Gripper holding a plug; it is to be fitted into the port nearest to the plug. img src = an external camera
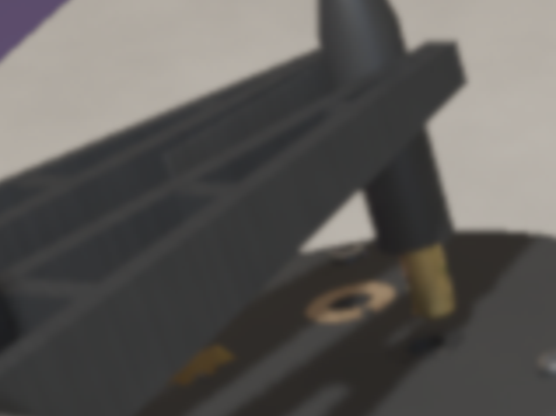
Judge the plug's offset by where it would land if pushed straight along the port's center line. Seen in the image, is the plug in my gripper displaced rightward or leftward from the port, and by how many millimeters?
Rightward, 2.6 mm
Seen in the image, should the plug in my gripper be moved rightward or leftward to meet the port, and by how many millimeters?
Leftward, 2.6 mm
